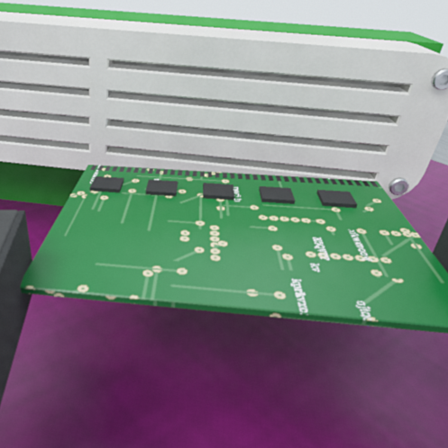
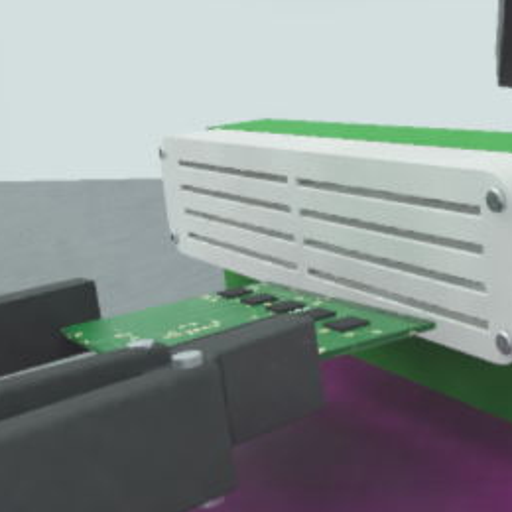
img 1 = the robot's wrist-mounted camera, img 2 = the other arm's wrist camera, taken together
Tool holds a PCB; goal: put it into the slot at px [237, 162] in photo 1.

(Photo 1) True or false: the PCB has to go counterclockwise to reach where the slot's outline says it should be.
False.
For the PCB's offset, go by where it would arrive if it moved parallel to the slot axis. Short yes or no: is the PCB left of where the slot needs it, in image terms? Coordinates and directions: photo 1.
Yes
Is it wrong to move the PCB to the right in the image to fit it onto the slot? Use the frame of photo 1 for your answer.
No
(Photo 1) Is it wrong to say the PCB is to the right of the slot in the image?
Yes
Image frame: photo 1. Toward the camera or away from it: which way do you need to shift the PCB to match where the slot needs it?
Away
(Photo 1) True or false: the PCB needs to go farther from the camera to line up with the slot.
True
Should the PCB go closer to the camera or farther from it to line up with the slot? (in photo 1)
Farther
